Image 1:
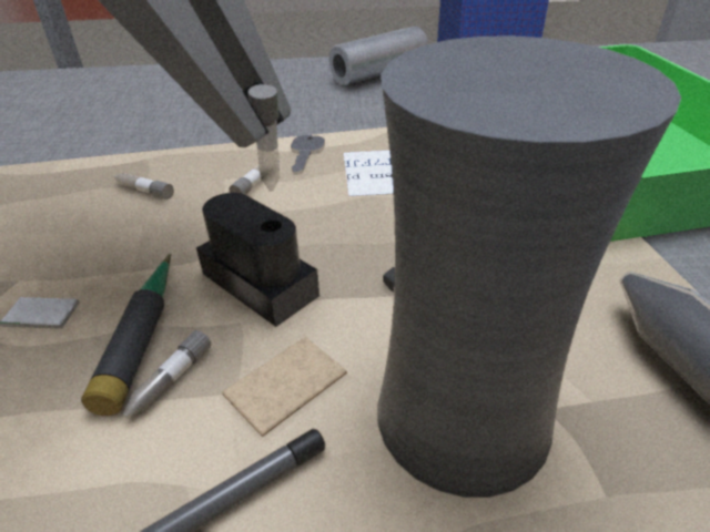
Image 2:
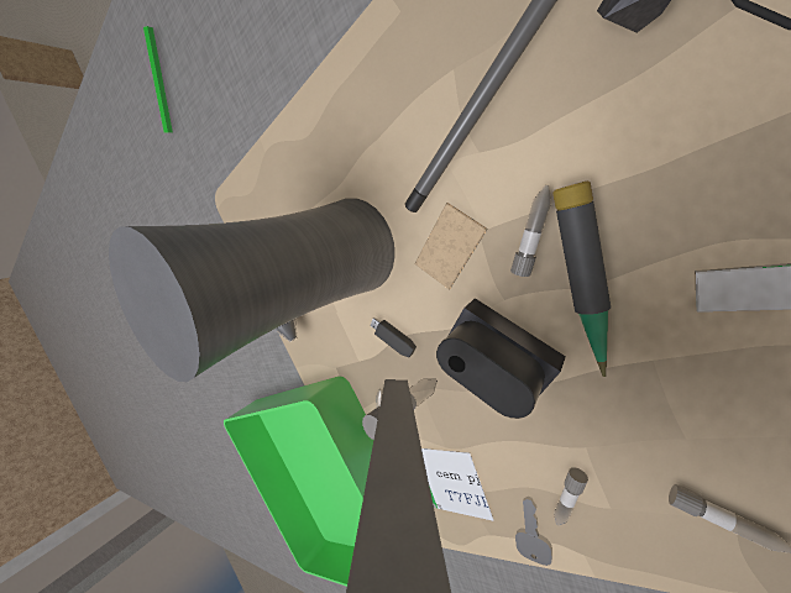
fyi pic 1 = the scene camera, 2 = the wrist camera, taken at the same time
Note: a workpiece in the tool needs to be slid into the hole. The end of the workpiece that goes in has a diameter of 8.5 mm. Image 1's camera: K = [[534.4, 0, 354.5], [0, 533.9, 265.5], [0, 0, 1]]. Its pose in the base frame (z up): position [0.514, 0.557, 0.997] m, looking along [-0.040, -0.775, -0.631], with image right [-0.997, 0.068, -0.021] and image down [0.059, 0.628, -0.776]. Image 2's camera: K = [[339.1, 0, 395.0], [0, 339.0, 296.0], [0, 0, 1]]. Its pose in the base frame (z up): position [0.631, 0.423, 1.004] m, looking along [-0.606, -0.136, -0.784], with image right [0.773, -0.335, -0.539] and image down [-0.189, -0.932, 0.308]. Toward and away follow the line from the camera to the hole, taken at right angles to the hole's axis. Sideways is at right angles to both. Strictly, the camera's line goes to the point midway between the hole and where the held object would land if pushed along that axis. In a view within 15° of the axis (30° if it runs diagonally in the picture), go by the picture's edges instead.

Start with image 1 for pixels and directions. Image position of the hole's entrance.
x=271, y=225
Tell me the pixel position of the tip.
x=271, y=190
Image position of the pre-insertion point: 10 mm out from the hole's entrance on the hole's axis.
x=268, y=207
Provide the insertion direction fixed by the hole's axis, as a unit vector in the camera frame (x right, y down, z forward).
[0.02, 0.78, 0.63]
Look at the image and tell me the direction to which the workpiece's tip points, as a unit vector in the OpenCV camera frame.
[-0.04, 0.70, 0.71]
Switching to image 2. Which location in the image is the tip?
x=435, y=380
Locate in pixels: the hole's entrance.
x=456, y=364
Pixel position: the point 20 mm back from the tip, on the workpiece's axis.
x=411, y=398
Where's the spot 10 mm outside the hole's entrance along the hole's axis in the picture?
x=448, y=373
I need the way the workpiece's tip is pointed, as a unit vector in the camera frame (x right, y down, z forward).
[0.62, -0.21, 0.76]
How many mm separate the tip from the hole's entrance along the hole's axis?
19.4 mm
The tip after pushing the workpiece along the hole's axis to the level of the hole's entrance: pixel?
x=451, y=362
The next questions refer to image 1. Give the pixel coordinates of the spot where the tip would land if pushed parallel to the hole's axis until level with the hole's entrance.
x=276, y=227
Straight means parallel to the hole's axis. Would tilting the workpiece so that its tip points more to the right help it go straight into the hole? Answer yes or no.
yes
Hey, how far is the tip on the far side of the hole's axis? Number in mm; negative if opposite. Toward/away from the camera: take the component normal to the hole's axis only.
-1.7
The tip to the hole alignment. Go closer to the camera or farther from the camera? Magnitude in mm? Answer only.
1.7 mm farther
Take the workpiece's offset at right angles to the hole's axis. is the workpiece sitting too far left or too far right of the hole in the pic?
too far right
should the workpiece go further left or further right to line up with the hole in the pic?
further left
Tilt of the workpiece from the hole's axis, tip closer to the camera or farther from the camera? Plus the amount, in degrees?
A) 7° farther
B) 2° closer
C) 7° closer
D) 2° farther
A
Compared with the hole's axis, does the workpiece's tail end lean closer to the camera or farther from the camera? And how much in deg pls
7° closer
